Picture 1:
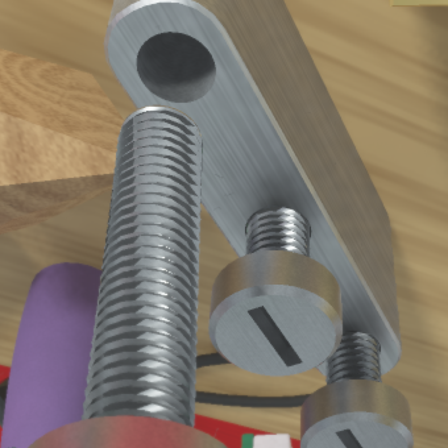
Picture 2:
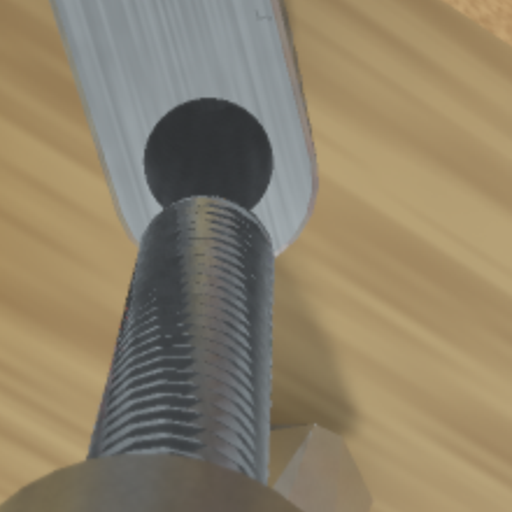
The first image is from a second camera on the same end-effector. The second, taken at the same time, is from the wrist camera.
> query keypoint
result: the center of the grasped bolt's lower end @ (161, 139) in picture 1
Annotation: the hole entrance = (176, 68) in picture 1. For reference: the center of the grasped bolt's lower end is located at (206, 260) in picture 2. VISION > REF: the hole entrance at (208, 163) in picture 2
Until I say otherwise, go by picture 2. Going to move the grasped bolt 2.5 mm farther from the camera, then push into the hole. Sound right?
Not yet. That move goes the wrong way. Swing the grasped bolt's rear end 3 degrees right, pivoting on its leading end. Shift the grasped bolt 2.5 mm closer to the camera. Then push it straight in.
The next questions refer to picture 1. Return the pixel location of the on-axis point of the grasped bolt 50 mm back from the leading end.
(146, 331)
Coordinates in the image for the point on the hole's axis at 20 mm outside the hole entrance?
(167, 124)
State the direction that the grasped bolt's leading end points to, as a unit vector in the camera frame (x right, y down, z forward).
[-0.09, -0.77, 0.63]
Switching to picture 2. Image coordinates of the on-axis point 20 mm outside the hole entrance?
(208, 215)
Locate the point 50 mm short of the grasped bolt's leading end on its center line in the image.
(178, 461)
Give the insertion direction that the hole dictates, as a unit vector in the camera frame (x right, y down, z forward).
[0.01, -0.53, 0.84]
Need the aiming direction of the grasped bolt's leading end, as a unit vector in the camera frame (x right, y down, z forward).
[0.06, -0.53, 0.84]
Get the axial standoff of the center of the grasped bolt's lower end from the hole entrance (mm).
28.2 mm
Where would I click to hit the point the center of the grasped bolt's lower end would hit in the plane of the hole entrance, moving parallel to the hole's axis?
(206, 182)
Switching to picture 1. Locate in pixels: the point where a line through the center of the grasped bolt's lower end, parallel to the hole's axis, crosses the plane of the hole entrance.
(174, 57)
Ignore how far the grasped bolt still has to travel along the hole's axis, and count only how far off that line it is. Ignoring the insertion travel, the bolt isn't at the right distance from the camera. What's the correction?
Move it farther from the camera.
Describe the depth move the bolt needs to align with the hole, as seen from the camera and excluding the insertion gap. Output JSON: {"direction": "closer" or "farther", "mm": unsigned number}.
{"direction": "farther", "mm": 2.4}
